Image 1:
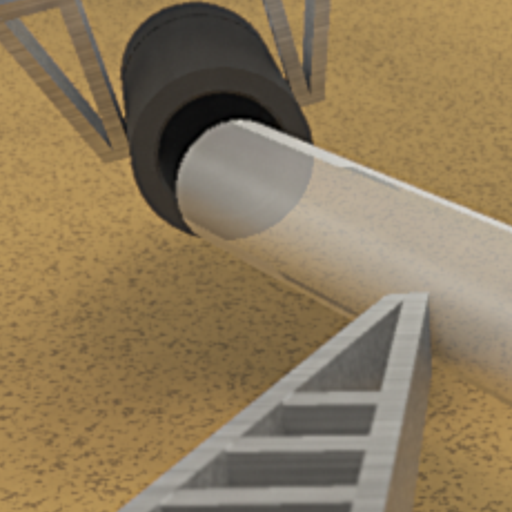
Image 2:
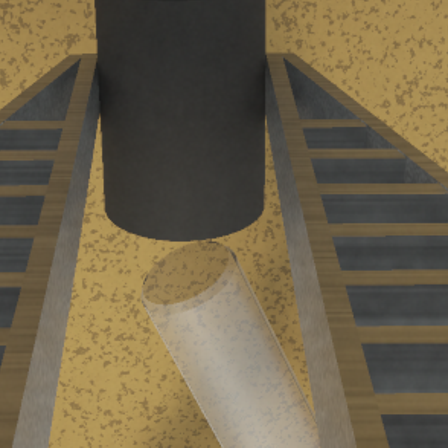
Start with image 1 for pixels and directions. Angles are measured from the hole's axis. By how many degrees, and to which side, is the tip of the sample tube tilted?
23° to the left
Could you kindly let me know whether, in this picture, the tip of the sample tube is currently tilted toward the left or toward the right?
The tip is tilted toward the left.
